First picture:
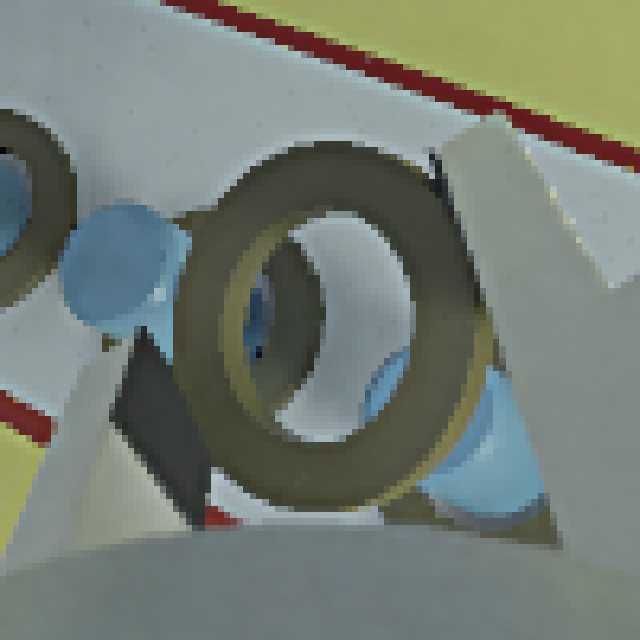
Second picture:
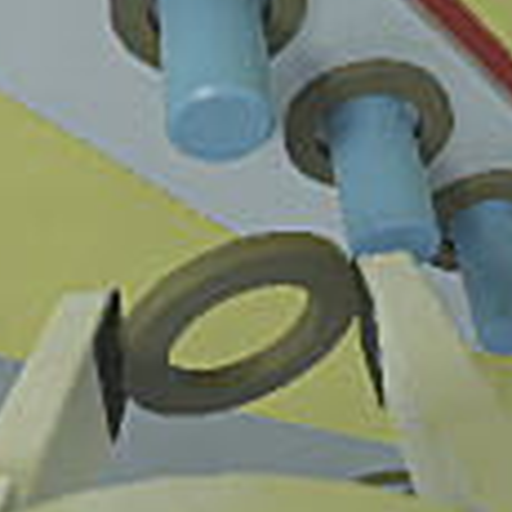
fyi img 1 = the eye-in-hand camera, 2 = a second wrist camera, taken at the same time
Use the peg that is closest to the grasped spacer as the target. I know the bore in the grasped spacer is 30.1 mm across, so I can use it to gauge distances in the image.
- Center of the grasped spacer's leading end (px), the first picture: [334, 328]
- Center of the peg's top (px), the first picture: [430, 410]
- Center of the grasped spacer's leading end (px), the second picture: [234, 319]
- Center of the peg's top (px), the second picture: [221, 129]
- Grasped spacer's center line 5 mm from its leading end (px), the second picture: [245, 340]
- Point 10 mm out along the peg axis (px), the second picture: [224, 165]
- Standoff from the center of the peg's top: 46.2 mm
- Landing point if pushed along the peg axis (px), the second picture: [216, 136]
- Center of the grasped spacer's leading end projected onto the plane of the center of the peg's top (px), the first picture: [430, 396]

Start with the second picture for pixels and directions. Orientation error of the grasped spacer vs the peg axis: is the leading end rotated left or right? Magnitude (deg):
Left, 18°

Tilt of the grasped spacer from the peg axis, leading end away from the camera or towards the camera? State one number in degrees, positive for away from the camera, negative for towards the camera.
+1

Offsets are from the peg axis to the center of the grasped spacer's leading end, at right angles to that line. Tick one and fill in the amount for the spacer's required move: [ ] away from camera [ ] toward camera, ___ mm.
Toward camera, 1.9 mm

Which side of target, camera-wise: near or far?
Far.
